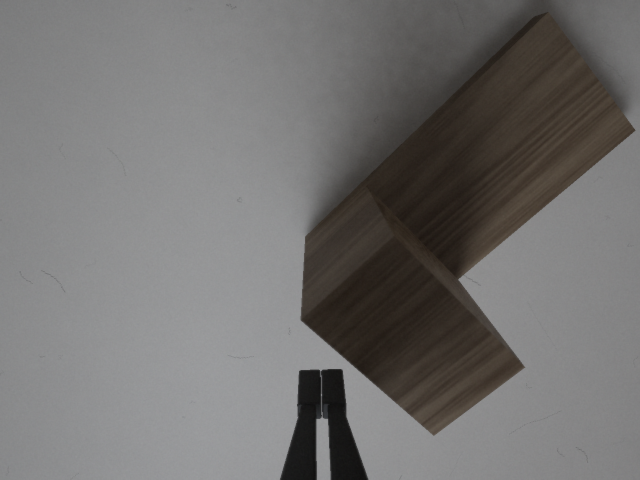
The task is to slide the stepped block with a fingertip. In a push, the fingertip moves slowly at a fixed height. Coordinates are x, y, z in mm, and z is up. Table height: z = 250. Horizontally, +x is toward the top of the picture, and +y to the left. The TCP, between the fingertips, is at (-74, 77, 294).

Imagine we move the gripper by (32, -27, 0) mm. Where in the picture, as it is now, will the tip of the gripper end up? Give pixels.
(398, 299)

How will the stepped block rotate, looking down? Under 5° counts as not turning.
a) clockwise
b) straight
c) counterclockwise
b
